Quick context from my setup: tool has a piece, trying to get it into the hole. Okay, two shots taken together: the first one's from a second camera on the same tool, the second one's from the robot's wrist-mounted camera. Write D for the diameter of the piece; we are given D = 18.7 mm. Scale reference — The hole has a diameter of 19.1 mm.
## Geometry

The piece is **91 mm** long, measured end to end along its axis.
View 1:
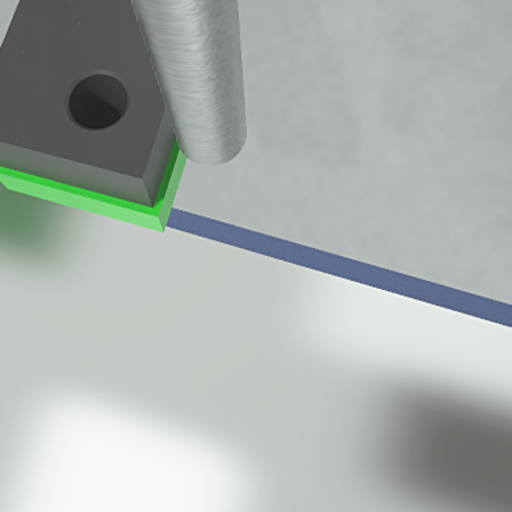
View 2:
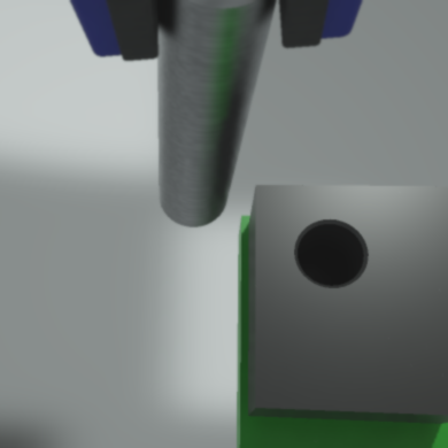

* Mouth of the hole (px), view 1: (97, 99)
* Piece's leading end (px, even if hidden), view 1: (211, 135)
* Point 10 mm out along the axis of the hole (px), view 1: (91, 85)
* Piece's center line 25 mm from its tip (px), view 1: (203, 94)
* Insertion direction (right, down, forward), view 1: [0.17, 0.29, 0.94]
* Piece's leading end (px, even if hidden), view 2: (193, 197)
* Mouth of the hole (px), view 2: (331, 253)
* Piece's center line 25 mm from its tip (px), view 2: (197, 156)
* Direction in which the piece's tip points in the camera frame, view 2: [0.02, 0.28, 0.96]
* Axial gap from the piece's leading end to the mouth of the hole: 17.4 mm
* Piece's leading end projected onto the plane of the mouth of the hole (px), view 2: (193, 220)
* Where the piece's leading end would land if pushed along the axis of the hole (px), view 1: (212, 158)
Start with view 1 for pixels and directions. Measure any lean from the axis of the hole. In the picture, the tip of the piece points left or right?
right
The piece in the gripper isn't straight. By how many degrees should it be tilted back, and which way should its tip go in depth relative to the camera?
2°, tip away from the camera
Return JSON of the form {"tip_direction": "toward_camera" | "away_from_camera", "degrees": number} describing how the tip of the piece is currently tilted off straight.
{"tip_direction": "toward_camera", "degrees": 2}
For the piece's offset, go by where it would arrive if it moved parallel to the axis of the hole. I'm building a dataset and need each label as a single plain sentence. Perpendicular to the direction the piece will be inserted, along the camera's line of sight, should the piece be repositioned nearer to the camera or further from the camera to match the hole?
It should be repositioned further from the camera.
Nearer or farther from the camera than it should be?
nearer
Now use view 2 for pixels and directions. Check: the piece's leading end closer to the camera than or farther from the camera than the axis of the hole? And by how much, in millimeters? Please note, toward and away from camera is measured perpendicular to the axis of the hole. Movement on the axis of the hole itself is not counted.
0.2 mm farther
